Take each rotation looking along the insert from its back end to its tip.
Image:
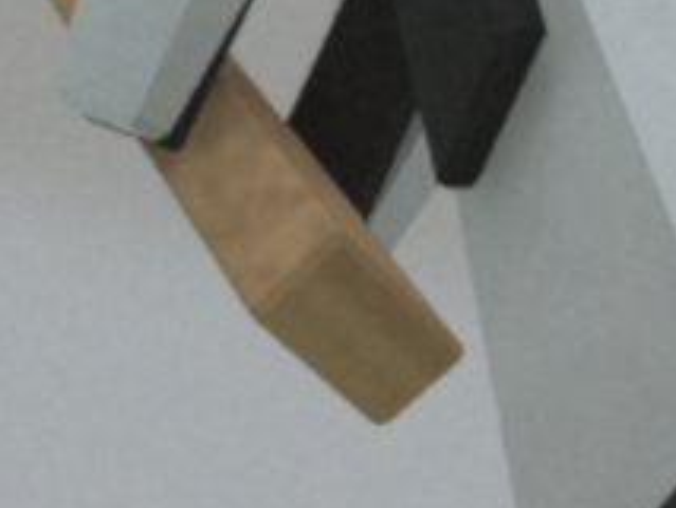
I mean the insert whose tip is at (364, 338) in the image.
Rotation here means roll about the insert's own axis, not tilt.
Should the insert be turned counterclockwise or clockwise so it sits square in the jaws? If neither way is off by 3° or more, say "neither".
Clockwise
